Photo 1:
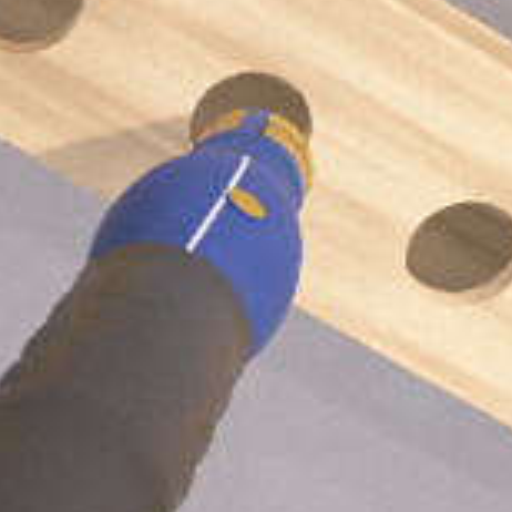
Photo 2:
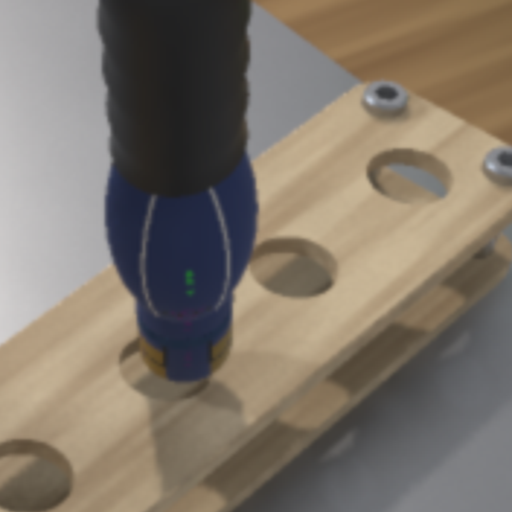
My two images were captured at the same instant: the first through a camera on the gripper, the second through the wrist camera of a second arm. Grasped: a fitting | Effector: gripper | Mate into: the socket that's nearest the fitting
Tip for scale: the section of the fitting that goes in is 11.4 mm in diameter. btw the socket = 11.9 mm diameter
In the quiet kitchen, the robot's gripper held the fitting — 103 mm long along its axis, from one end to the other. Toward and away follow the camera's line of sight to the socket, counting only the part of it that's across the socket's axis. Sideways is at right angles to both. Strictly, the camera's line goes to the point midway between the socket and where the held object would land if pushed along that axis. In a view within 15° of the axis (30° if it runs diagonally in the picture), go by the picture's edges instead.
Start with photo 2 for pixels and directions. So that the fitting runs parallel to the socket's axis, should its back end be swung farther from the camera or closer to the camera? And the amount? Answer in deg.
Farther, 18 deg
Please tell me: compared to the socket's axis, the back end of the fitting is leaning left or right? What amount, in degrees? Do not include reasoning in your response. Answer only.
Left, 7 deg
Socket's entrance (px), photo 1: (250, 128)
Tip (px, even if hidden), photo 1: (254, 165)
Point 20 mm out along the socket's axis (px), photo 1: (280, 222)
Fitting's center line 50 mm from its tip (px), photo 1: (127, 377)
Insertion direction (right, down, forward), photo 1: [0.04, -0.43, 0.90]
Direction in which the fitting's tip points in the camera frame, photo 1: [0.34, -0.29, 0.89]
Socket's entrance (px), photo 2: (165, 366)
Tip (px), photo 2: (185, 343)
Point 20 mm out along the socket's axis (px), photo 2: (191, 243)
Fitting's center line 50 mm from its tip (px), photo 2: (176, 84)
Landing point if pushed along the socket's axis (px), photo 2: (179, 369)
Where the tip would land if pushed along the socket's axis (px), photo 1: (248, 145)
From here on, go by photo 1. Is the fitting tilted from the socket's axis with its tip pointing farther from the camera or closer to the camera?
Farther
